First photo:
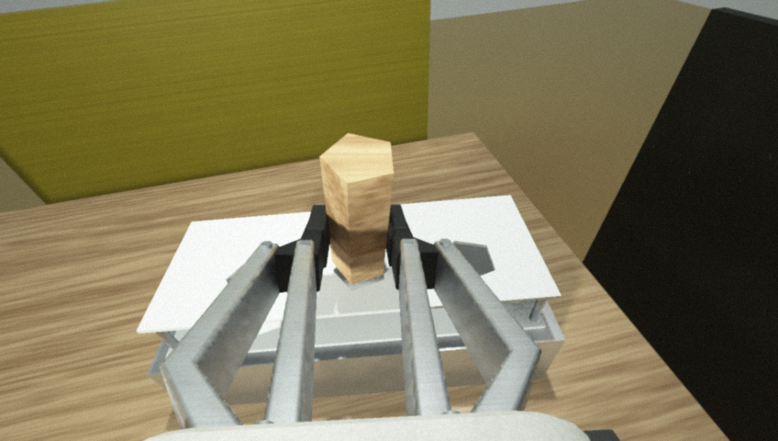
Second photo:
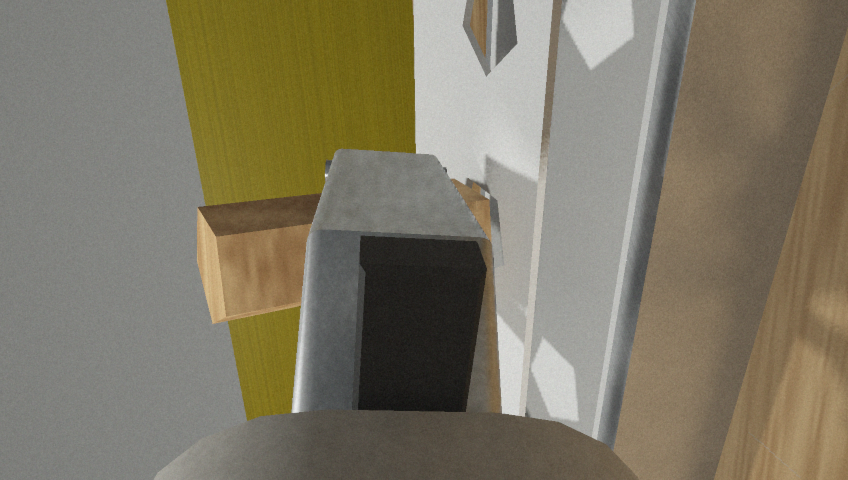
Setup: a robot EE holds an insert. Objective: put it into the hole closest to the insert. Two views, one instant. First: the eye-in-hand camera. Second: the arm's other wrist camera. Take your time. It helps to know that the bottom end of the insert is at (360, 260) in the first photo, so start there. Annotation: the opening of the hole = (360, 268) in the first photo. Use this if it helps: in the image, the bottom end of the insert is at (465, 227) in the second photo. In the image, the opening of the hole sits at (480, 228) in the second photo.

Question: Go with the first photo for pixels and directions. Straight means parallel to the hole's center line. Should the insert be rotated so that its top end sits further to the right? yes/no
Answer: no
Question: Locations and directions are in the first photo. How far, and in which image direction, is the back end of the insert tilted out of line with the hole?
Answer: 5.2° to the right
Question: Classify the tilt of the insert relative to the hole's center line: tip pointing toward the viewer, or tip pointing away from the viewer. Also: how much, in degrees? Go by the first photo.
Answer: away, 8.6°
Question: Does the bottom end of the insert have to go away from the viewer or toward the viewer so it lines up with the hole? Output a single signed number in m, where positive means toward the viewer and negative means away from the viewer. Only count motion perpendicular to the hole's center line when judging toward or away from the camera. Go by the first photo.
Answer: +0.002
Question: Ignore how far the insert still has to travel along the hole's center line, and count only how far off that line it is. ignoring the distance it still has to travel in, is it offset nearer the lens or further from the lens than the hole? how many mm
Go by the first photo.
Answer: further from the lens, 2 mm
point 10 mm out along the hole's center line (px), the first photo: (358, 256)
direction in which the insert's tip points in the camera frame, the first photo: [-0.05, 0.63, 0.78]
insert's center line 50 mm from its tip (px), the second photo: (316, 251)
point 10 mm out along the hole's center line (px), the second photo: (451, 233)
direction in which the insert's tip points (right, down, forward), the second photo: [0.86, -0.14, 0.49]
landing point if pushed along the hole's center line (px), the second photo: (477, 225)
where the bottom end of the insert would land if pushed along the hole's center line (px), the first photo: (360, 265)
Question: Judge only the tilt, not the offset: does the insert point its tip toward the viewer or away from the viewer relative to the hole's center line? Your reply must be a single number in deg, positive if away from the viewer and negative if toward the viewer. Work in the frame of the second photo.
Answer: +9.9
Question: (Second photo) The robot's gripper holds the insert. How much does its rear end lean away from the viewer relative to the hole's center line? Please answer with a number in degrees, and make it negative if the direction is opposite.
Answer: -9.9
